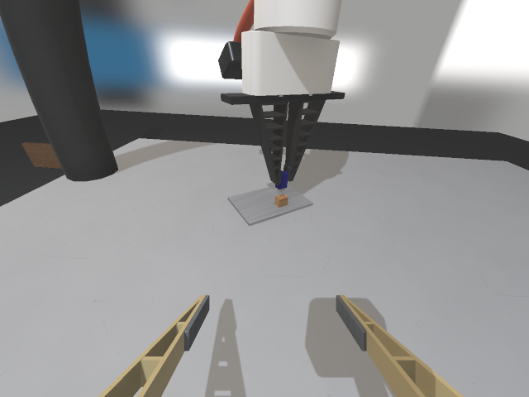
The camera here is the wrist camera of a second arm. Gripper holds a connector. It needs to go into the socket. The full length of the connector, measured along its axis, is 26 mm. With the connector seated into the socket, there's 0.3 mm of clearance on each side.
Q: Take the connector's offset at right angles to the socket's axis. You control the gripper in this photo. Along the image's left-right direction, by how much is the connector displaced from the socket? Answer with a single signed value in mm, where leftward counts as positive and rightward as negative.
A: +2 mm
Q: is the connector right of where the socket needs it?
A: no
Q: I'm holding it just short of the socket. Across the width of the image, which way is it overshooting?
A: To the left.
